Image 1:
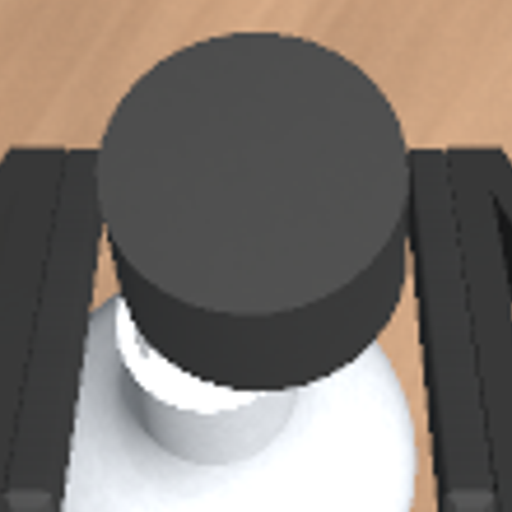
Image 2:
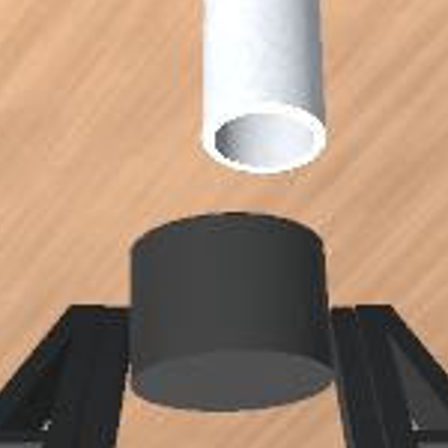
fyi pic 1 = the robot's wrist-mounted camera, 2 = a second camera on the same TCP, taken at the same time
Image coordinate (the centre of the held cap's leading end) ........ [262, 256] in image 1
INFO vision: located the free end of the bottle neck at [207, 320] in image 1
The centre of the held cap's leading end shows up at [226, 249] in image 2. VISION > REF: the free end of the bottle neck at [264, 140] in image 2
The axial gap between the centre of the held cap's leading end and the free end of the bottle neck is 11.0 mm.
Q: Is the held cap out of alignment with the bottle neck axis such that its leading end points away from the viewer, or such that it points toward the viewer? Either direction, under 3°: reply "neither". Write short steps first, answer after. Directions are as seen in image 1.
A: If it were straight, the held cap would be seen about 16° from end-on
It's seen about 24° from end-on
Its back end leans 24 - 16 = 8° away from the viewer, so its leading end points toward the viewer
=> Toward
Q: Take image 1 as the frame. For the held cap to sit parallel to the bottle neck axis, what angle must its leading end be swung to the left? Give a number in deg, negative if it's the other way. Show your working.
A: Leading end at [262, 256]
10 mm back along its center line: [253, 185]
If it were straight, that would be at [260, 206]
The difference has a component of 5.7 px to the left
At about 17.7 px/mm, that's 5.7 / 17.7 = 0.3 mm
Its back end leans asin(0.3 / 10) = 2° that way, so its leading end points to the right
=> 2
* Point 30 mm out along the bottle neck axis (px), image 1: [193, 173]
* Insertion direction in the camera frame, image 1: [0.00, 0.36, 0.93]
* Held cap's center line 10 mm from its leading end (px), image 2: [231, 358]
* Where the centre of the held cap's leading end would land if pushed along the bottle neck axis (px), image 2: [227, 146]
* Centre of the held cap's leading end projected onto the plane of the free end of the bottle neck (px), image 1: [263, 305]
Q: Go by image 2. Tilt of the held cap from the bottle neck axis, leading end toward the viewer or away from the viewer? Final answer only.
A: Toward
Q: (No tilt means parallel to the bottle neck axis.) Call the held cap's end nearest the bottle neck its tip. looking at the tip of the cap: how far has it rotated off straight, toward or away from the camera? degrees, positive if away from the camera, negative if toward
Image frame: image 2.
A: -7°
